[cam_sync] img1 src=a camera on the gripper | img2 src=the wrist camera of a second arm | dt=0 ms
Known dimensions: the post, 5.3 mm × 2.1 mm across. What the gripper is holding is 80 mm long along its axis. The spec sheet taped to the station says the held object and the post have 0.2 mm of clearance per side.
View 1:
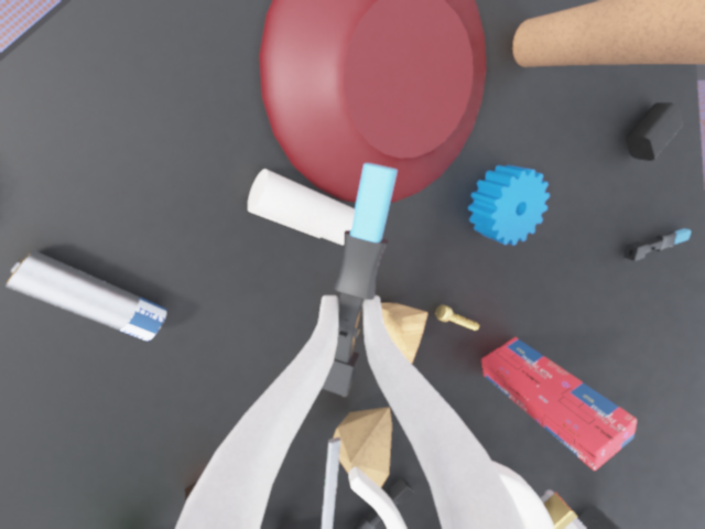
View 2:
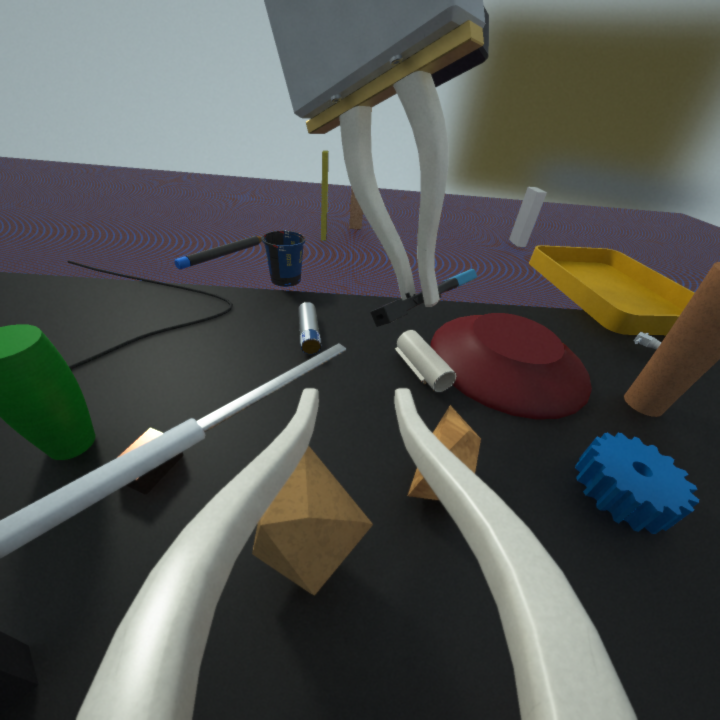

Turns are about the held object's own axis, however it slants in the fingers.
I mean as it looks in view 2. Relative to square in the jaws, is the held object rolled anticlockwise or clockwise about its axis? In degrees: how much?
anticlockwise, 15°
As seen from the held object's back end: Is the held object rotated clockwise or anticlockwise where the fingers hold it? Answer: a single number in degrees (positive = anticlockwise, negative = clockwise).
-15
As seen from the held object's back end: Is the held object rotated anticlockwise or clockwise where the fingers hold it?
clockwise
